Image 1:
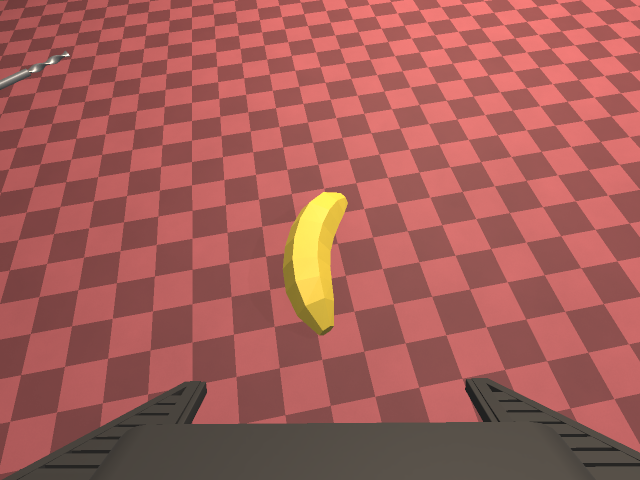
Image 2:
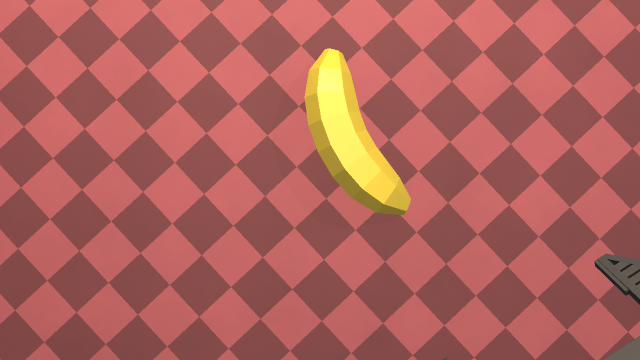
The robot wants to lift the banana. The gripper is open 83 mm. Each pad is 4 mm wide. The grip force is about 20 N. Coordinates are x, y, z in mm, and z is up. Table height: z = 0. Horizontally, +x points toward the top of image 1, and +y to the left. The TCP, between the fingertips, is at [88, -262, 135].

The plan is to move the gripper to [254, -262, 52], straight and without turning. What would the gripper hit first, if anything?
Nothing

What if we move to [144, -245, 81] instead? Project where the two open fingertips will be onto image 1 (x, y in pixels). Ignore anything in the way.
[222, 293] and [379, 290]

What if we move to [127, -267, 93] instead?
[257, 317] and [433, 314]

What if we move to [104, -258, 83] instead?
[236, 372] and [415, 370]

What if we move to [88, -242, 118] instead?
[166, 395] and [394, 393]
